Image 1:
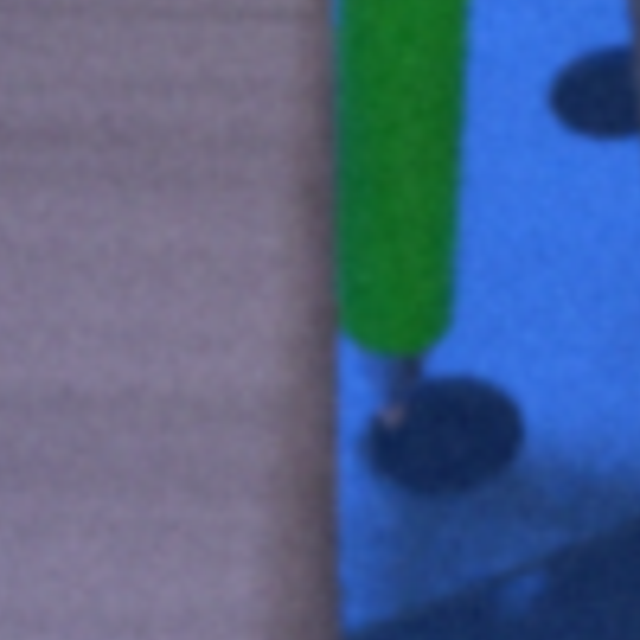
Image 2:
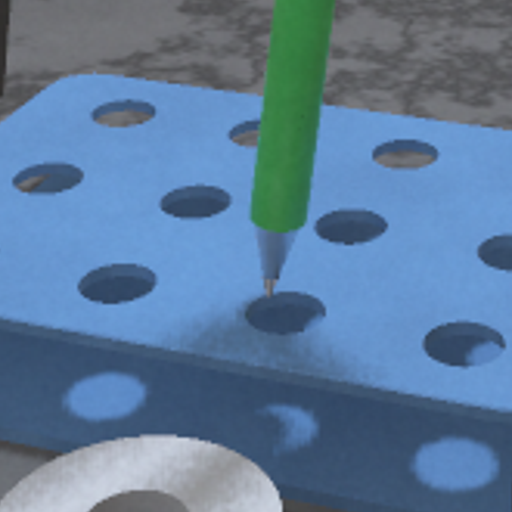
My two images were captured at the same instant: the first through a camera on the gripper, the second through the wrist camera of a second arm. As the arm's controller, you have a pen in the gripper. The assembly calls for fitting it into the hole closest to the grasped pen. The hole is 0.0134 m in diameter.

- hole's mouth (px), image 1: (446, 433)
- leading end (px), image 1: (391, 423)
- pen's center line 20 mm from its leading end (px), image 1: (396, 271)
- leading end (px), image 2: (268, 294)
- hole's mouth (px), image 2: (285, 312)
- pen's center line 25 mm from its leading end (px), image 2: (284, 162)
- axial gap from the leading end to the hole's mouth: 0.15 cm
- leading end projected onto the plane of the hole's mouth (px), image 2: (268, 302)
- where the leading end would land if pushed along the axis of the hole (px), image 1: (393, 433)
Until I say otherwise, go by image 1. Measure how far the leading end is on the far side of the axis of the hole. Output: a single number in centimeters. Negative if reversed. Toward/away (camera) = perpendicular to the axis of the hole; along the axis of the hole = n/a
0.10
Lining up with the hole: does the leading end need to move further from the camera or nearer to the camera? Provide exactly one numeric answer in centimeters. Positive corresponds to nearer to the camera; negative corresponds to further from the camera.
0.10
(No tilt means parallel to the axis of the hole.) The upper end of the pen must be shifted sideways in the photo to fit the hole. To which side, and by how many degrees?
Left, 8°
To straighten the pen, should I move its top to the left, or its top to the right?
Top to the left
